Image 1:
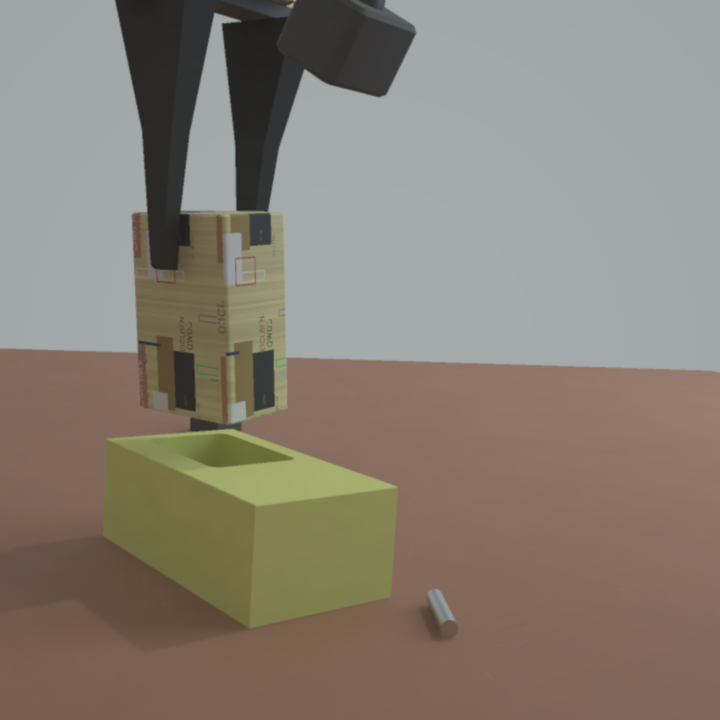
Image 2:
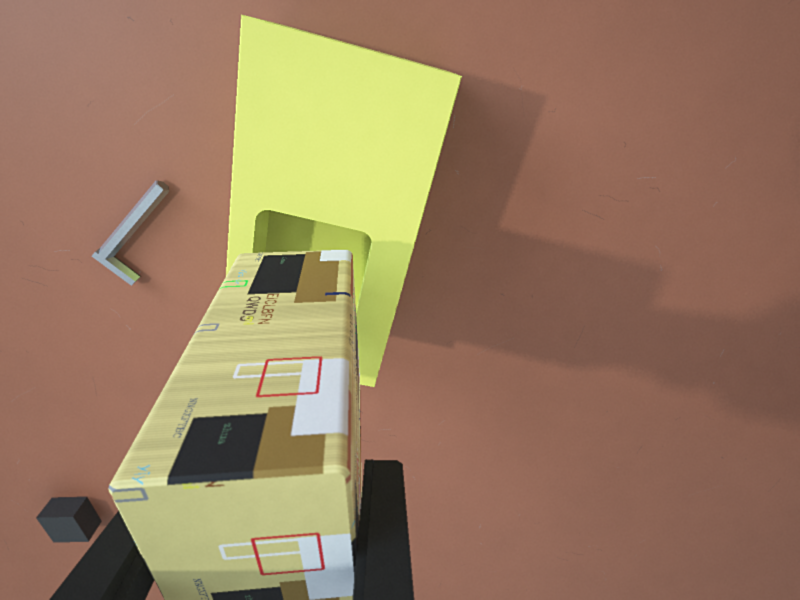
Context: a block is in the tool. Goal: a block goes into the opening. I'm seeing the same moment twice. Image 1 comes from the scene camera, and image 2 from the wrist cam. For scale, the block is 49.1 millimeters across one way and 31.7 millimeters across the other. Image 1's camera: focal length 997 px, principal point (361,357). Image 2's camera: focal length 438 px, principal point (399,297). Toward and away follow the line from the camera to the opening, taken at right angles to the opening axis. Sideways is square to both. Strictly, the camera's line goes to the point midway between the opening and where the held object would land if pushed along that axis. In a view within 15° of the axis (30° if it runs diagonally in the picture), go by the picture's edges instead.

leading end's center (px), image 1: (213,408)
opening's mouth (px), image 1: (219,449)
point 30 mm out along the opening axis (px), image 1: (222,371)
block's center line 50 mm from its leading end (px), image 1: (209,276)
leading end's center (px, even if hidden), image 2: (304,324)
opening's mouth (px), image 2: (304,295)
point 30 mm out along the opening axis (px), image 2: (283,348)
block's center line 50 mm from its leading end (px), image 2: (280,458)
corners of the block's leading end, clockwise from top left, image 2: (239,254), (350,250), (358,382), (265,387)
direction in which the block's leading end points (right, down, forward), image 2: [-0.09, -0.50, 0.86]
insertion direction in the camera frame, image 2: [0.00, -0.49, 0.87]
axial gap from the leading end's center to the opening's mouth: 15.9 mm
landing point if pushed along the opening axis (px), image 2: (313,299)
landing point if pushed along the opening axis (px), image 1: (211,449)

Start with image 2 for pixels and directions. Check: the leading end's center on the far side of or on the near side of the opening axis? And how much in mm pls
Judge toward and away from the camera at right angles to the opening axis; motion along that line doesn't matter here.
far side, 0.1 mm

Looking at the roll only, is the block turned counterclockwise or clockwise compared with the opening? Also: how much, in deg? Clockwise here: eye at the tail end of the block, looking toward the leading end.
counterclockwise, 14 degrees

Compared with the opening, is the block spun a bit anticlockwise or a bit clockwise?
anticlockwise

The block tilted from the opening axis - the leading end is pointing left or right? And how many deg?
left, 5 degrees
